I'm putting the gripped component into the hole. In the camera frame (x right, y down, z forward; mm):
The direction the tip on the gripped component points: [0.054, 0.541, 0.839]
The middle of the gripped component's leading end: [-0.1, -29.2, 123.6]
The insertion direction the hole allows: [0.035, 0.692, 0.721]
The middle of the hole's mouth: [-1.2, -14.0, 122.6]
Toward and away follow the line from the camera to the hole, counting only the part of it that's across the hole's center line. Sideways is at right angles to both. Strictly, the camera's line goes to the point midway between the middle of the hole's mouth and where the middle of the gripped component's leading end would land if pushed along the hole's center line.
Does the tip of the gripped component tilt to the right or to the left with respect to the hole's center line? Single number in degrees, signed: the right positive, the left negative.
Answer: 1
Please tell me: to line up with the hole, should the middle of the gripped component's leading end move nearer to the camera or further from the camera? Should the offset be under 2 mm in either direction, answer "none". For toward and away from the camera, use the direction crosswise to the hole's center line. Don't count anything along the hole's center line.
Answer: Nearer
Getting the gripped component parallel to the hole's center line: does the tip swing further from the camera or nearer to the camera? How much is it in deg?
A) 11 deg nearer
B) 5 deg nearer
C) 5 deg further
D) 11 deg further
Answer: A
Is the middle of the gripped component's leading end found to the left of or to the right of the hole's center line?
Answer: Right
